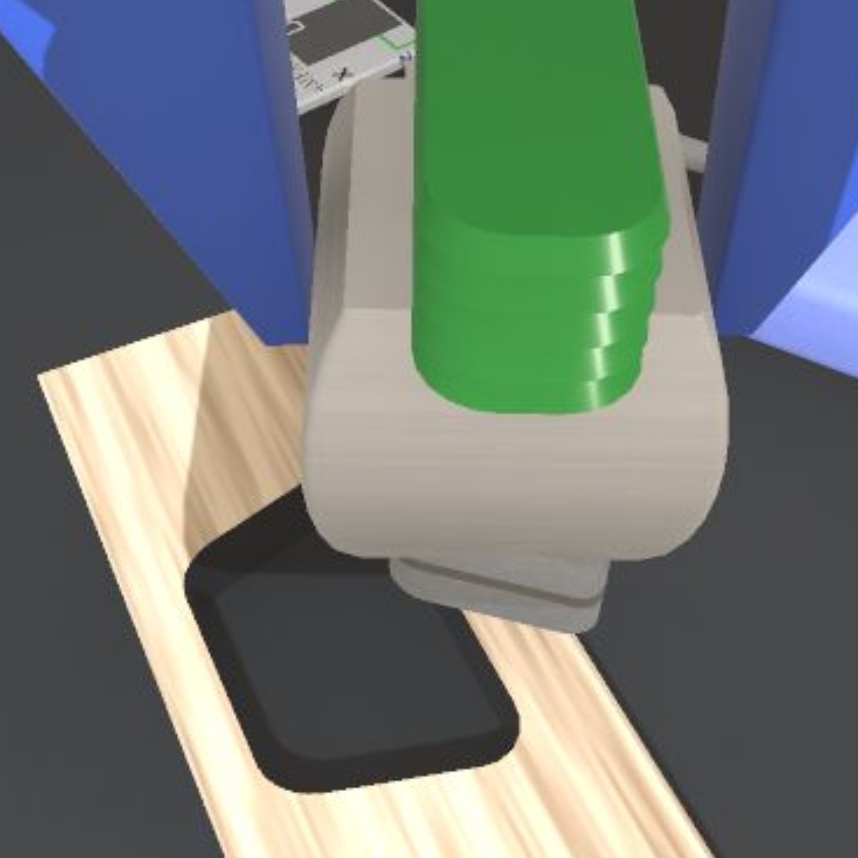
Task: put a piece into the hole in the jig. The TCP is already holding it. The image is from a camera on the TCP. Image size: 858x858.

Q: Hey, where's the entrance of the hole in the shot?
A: (335, 630)
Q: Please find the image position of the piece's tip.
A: (488, 497)
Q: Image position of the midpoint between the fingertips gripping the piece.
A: (506, 302)
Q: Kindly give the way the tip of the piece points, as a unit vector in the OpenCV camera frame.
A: [-0.04, 0.62, 0.79]
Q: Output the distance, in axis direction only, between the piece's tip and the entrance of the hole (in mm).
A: 3.1 mm
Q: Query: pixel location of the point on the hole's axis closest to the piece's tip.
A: (332, 612)
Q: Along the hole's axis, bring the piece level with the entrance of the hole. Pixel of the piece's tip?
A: (488, 516)
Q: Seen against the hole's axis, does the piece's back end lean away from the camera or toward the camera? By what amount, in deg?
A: Away, 1.3°
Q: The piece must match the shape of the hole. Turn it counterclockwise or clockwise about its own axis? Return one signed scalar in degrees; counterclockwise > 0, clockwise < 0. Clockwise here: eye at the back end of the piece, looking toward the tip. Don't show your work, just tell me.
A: 24.7
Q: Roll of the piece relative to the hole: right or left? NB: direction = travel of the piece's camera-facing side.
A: Left
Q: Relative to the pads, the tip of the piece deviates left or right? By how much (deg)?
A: Left, 3.3°
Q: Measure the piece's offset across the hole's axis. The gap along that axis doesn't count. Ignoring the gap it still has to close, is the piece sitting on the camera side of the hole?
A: No
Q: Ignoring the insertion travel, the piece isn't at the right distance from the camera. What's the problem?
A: It's too far from the camera.
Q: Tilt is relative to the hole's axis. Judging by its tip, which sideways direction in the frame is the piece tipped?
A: Left
